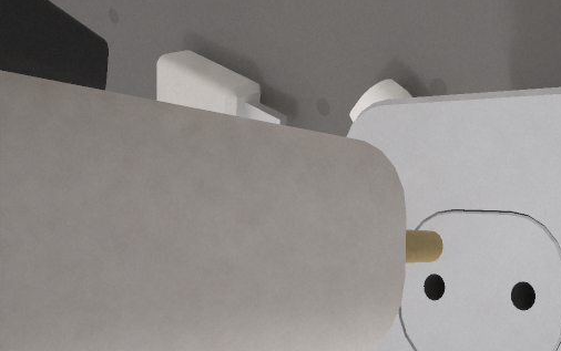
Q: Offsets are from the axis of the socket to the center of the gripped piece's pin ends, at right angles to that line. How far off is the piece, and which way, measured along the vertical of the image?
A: 8 mm toward the top
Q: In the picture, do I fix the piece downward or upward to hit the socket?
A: Fix it downward in the picture.
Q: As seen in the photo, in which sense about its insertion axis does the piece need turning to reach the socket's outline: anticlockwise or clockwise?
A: clockwise
